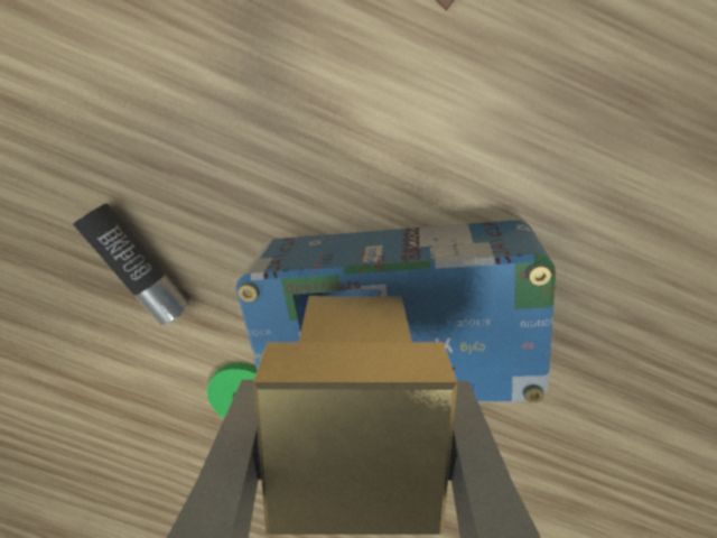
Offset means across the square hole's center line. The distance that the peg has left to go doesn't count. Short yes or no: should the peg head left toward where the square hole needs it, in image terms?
Yes
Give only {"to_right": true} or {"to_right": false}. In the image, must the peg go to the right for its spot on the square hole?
{"to_right": false}
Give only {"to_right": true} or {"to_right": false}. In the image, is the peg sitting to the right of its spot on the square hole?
{"to_right": true}
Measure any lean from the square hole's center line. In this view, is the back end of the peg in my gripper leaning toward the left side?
No
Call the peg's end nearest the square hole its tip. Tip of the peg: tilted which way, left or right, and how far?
5.1° to the left
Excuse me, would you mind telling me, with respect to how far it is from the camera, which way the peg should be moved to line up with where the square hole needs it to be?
Farther from the camera
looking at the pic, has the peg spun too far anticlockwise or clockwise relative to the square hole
clockwise
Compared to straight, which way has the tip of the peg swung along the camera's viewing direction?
Away from the camera
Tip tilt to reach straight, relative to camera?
7.3° toward the camera.
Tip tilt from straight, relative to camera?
7.3° away from the camera.
